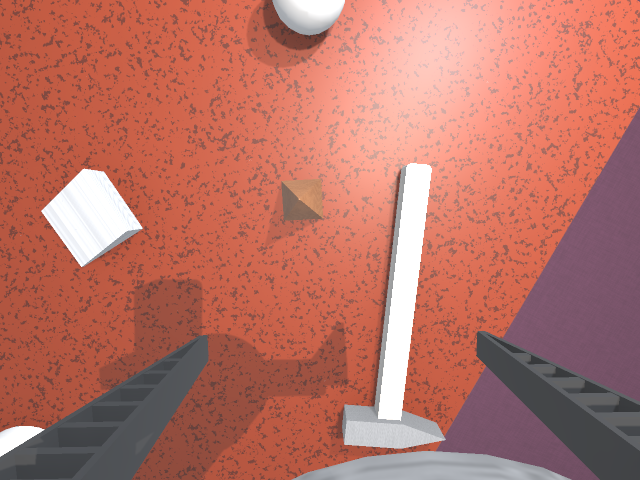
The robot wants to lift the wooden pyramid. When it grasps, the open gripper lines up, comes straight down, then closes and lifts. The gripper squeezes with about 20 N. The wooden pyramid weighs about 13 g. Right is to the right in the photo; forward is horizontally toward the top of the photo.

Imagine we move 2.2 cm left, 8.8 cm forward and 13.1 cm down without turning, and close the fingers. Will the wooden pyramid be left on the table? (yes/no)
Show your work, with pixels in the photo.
Open fingertips: (231, 160) and (370, 159)
Their height above the table: 3.8 cm
Way in: clear.
Between the pads: nothing. They close 1.9 cm to the side of it.
Answer: yes
